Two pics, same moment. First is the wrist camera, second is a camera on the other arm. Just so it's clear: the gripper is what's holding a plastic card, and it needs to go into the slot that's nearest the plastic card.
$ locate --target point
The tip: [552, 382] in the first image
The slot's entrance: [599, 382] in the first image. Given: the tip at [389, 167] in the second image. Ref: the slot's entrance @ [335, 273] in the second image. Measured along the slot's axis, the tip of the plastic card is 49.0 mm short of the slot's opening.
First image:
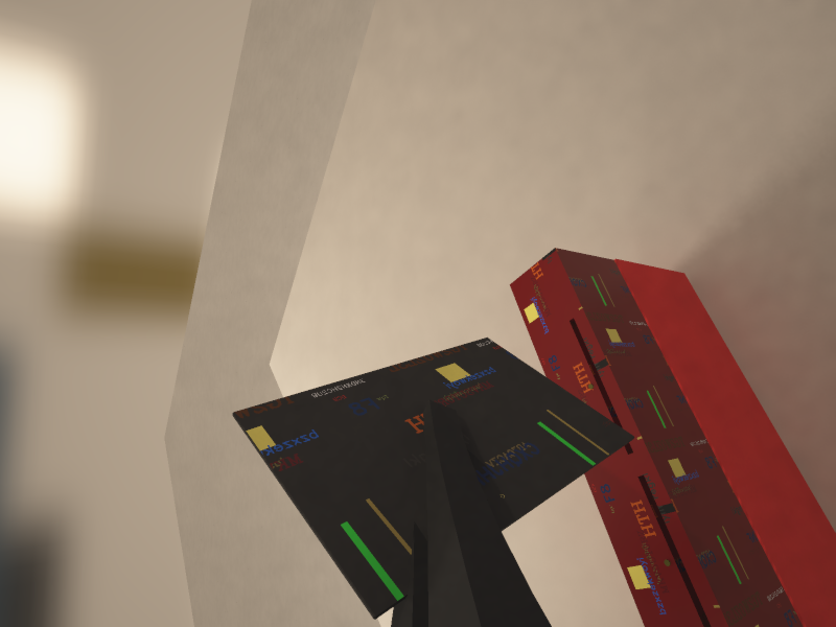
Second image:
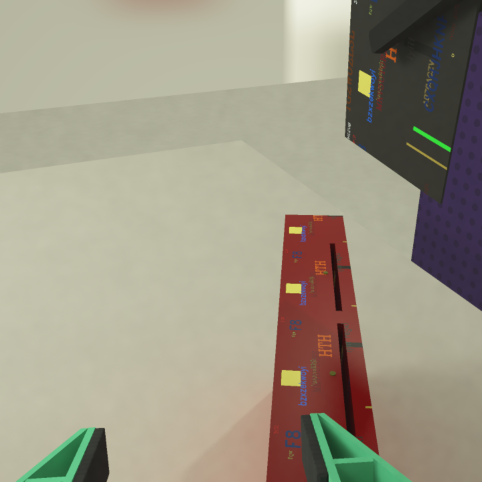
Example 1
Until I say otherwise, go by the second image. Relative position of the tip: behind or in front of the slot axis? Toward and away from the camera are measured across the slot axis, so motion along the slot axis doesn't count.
in front
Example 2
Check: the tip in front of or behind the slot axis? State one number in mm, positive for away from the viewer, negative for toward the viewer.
-3.8
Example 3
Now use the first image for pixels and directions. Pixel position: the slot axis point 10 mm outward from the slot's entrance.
[583, 382]
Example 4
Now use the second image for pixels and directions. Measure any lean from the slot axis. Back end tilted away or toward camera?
toward
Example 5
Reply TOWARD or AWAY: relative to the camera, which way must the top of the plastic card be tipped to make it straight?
AWAY
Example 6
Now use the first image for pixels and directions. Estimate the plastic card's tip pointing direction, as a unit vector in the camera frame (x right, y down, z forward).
[0.75, -0.16, 0.65]
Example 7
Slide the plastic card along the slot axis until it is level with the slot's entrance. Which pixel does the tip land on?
[642, 379]
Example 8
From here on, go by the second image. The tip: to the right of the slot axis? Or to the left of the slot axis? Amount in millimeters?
right, 17.0 mm
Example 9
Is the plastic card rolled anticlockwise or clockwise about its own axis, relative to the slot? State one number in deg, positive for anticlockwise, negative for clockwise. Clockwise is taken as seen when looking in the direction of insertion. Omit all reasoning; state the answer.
32
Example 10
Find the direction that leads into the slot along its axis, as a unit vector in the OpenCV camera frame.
[0.02, 0.89, 0.45]
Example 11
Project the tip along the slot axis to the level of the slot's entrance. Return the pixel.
[376, 282]
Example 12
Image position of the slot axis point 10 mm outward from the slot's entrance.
[336, 252]
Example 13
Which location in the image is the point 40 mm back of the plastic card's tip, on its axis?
[400, 61]
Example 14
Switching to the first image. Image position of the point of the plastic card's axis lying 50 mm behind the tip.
[430, 436]
